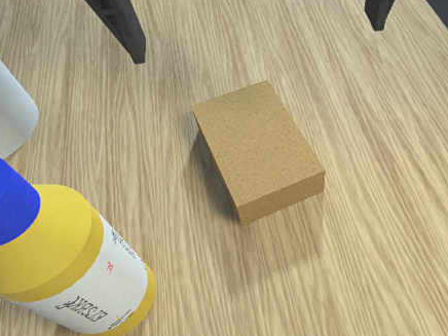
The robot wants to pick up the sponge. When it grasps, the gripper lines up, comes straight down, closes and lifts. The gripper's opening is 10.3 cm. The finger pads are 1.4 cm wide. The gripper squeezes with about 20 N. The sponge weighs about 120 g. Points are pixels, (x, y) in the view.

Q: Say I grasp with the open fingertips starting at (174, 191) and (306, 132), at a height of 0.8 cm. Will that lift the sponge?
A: Yes
